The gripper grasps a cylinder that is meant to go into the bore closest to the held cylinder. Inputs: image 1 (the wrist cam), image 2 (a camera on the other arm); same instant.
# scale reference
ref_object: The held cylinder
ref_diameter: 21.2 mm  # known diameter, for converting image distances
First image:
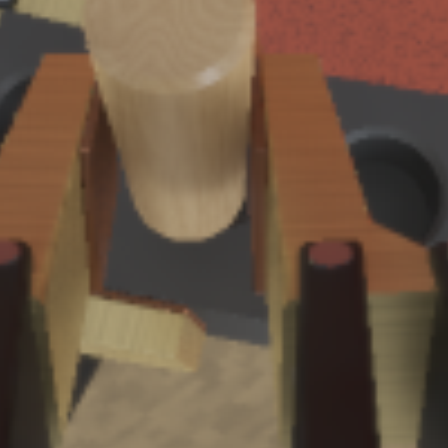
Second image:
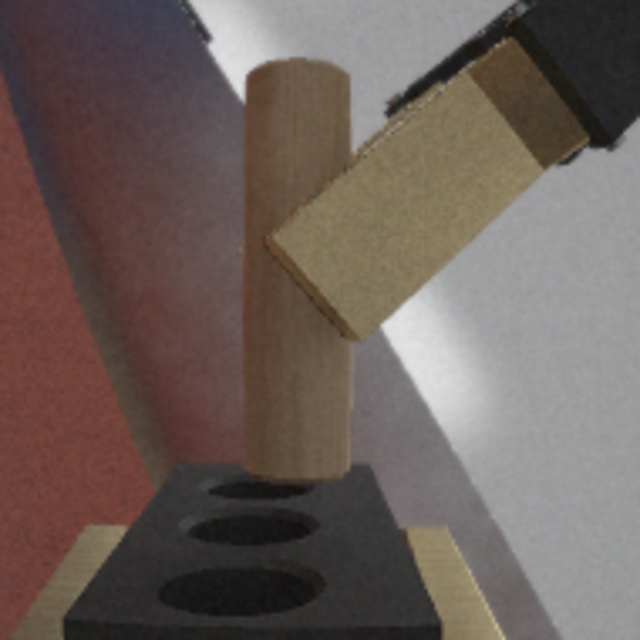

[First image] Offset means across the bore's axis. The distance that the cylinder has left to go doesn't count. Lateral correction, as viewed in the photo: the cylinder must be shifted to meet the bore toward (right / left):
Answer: Right
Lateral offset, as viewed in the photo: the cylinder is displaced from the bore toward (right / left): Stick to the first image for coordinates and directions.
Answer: Left
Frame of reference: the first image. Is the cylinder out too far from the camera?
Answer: No
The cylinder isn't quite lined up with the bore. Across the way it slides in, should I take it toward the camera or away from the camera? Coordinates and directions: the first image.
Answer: away
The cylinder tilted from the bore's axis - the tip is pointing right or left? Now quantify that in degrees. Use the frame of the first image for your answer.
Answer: 0°
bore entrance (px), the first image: (212, 161)
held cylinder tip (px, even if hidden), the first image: (188, 189)
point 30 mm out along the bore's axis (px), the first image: (210, 112)
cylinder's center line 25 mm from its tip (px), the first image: (183, 149)
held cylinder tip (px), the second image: (297, 473)
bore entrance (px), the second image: (249, 524)
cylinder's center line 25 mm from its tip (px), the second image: (297, 348)
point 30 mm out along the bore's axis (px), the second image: (248, 378)
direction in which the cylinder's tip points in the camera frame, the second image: [0.00, 1.00, 0.04]
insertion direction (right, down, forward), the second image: [0.00, 1.00, 0.04]
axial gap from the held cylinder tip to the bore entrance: 11.2 mm
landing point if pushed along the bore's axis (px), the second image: (297, 527)
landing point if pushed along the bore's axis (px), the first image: (190, 204)
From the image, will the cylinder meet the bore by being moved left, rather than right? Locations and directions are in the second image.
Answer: Yes
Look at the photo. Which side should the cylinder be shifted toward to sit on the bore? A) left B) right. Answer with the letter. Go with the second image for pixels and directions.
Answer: A
